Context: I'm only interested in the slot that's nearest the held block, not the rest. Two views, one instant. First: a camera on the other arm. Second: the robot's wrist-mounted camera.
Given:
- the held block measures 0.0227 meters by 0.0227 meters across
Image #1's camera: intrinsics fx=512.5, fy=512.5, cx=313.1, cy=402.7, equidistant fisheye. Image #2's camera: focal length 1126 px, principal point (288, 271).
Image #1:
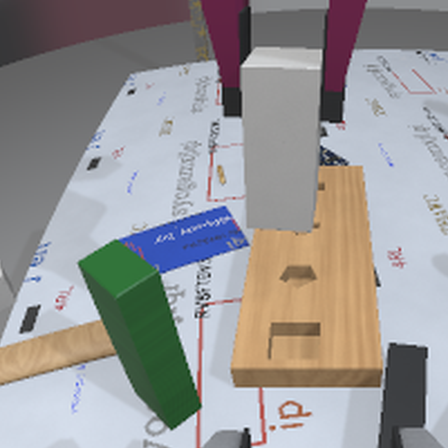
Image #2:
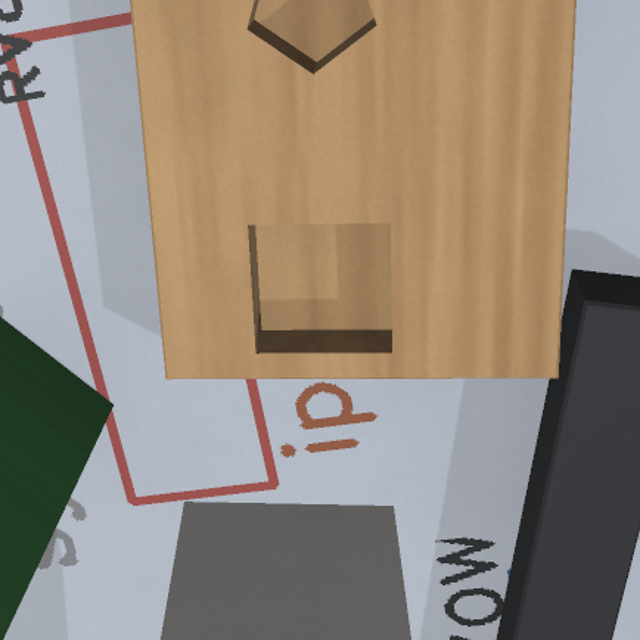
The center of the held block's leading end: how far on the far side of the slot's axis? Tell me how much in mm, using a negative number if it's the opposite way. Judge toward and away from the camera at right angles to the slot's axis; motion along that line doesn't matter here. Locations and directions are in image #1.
-6
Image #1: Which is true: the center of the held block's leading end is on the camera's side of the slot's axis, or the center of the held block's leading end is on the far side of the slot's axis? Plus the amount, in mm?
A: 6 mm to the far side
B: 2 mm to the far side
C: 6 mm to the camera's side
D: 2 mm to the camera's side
C
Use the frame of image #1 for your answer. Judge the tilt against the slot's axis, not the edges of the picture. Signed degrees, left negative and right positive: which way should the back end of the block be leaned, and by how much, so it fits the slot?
-4°
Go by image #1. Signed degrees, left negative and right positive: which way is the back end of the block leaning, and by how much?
+4°
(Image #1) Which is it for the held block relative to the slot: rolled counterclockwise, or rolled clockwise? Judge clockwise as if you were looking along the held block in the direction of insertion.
Clockwise
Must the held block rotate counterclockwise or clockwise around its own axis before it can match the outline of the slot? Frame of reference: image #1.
Counterclockwise
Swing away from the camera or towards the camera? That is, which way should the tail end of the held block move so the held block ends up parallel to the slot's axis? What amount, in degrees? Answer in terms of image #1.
Away, 1°
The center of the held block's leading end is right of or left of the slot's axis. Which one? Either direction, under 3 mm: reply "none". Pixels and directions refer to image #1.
none
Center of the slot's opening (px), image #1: (294, 340)
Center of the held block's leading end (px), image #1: (283, 213)
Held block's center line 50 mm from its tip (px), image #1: (285, 83)
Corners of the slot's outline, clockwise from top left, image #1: (271, 322), (320, 322), (319, 359), (267, 359)
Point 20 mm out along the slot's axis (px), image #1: (291, 309)
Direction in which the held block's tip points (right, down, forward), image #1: [-0.04, 0.58, 0.81]
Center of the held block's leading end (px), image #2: (287, 587)
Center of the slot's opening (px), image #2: (321, 290)
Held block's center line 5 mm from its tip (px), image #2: (286, 617)
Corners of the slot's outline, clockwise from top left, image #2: (247, 225), (390, 223), (392, 352), (255, 353)
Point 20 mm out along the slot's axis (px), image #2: (314, 339)
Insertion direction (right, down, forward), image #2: [0.08, -0.37, 0.93]
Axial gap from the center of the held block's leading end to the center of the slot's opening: 74 mm
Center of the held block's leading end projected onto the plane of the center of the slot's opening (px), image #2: (322, 320)
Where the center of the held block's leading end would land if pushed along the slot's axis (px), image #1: (293, 348)
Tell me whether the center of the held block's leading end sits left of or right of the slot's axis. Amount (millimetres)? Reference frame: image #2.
Right, 1 mm
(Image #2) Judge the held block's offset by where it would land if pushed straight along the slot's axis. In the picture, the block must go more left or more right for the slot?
More left
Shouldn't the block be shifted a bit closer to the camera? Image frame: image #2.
Yes
